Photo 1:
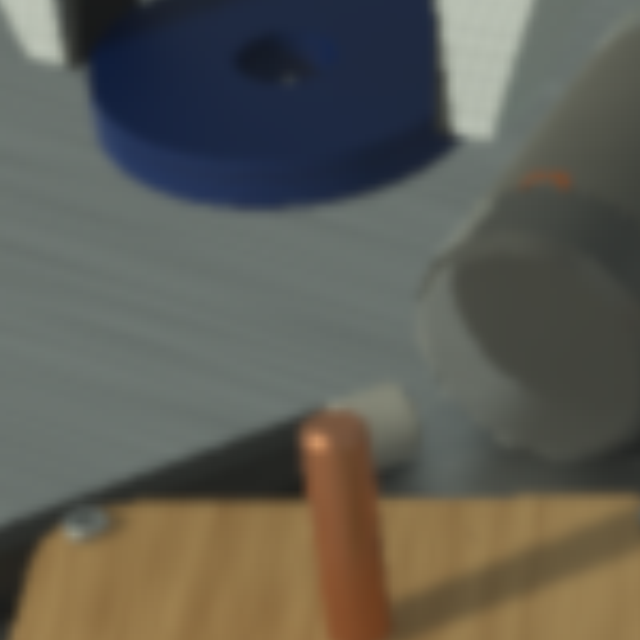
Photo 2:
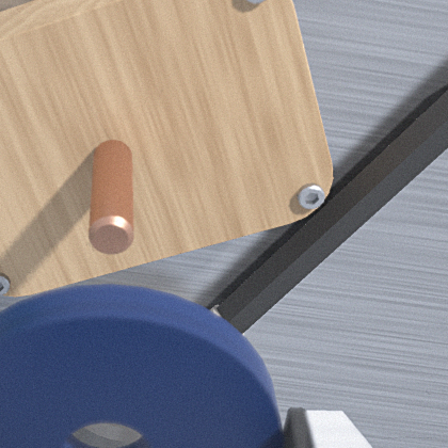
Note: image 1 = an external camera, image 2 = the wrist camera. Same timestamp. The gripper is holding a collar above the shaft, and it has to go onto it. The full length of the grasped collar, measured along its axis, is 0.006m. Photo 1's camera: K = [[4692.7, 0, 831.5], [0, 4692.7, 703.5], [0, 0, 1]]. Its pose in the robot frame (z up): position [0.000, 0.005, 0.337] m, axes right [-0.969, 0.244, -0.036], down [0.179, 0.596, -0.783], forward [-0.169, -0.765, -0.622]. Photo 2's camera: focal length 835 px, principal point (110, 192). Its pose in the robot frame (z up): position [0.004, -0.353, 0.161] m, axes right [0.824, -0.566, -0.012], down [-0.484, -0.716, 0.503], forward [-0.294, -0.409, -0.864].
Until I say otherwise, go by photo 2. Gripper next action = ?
It's lined up and straight, so push it straight on.
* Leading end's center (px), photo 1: (291, 106)
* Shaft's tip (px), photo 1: (334, 423)
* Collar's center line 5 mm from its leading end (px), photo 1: (285, 64)
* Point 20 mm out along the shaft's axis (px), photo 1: (314, 267)
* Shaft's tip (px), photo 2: (111, 238)
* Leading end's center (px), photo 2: (107, 417)
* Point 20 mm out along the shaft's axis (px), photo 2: (109, 316)
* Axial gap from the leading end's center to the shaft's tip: 0.040 m
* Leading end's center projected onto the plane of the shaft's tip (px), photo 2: (111, 235)
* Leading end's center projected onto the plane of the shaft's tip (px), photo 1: (330, 426)
